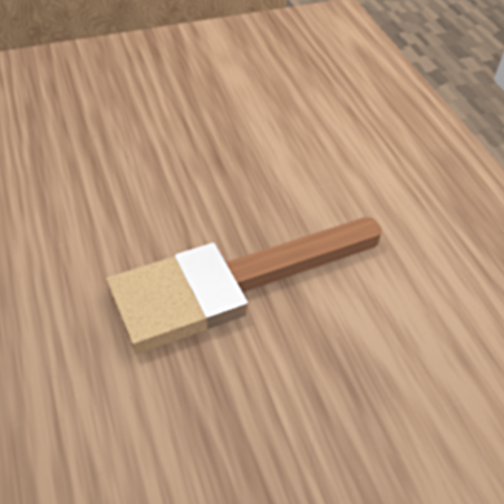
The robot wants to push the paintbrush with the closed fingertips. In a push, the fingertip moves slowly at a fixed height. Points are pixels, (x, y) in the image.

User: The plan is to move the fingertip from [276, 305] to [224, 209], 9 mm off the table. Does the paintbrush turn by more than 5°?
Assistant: Yes.
